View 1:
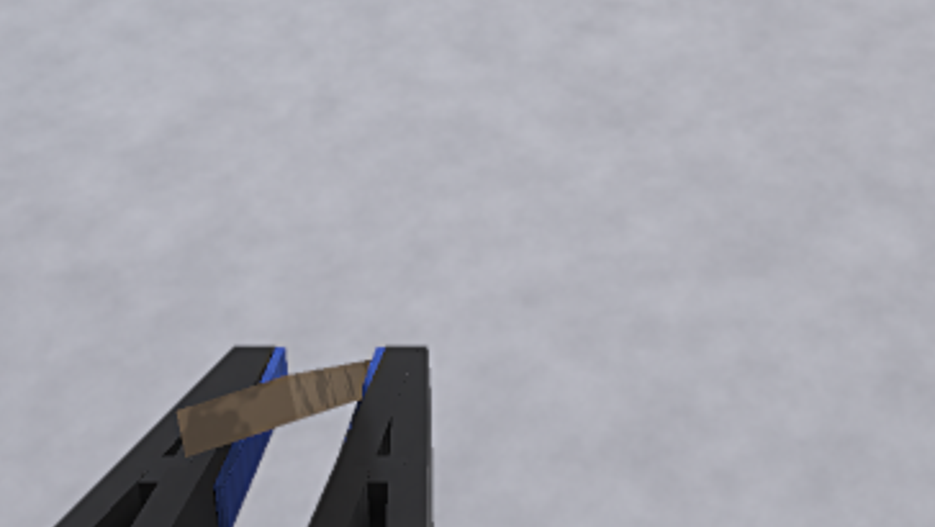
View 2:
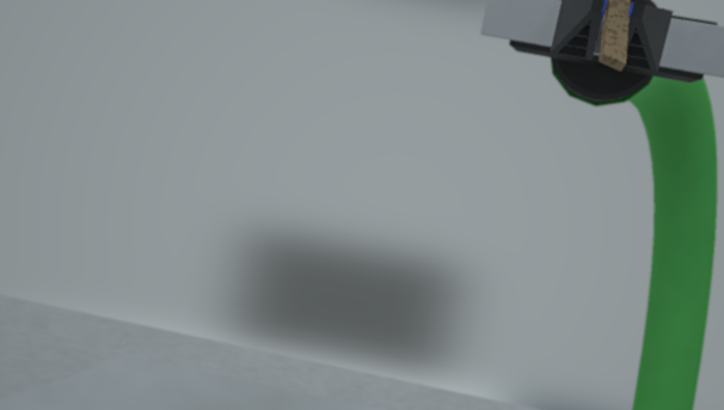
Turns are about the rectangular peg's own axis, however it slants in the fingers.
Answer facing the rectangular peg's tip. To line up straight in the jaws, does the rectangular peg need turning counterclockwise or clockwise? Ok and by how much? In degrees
17.6° counterclockwise
